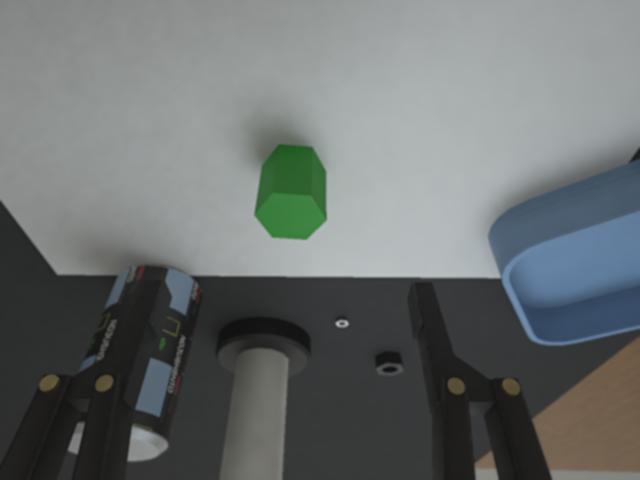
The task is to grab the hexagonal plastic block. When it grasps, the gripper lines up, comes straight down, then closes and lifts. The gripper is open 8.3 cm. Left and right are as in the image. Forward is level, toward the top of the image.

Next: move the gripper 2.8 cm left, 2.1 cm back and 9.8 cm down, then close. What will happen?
A finger catches its edge, and pushes it aside.
